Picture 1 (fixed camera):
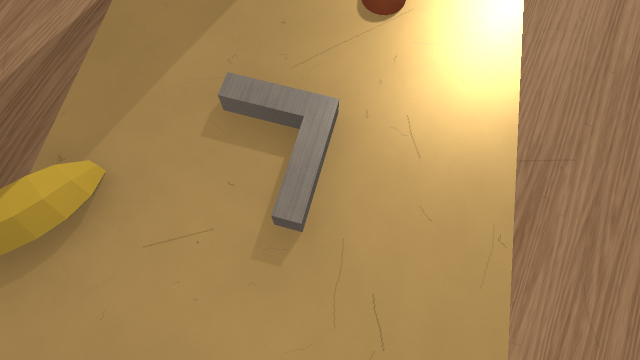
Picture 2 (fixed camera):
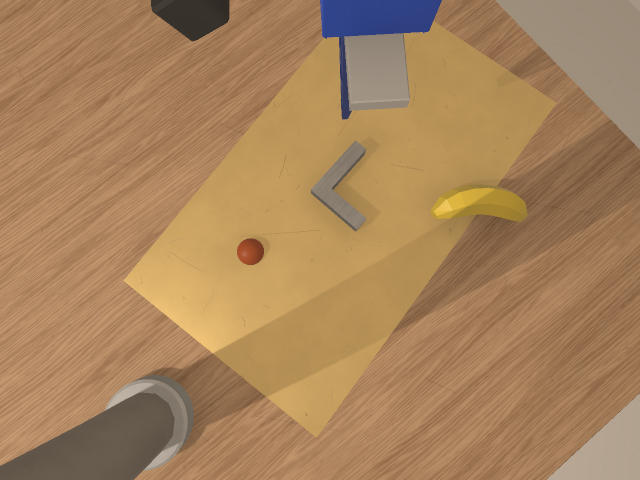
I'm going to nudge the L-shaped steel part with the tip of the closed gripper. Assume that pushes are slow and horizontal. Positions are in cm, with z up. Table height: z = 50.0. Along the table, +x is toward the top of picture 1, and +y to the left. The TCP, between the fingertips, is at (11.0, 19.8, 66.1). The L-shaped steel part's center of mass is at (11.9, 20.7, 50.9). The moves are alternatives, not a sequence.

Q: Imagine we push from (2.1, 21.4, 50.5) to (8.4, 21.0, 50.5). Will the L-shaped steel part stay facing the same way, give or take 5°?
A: Yes.

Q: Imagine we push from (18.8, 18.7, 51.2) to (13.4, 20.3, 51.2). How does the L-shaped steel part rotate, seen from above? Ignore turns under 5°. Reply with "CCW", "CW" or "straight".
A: straight

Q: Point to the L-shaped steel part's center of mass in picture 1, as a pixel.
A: (290, 135)

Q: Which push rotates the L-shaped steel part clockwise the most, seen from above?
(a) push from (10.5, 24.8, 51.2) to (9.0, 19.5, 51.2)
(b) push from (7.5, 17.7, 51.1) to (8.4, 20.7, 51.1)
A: (b)

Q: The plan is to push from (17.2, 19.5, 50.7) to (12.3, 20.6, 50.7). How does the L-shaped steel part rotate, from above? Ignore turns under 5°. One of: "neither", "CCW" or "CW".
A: neither

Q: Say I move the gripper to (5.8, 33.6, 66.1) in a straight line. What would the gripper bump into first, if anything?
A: Nothing

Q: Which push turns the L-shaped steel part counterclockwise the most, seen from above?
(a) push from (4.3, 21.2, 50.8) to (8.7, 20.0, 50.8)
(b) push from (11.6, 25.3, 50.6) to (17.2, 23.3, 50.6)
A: (a)

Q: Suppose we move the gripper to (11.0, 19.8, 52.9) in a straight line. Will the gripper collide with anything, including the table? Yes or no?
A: No

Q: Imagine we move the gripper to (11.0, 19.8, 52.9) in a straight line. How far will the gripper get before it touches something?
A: All the way
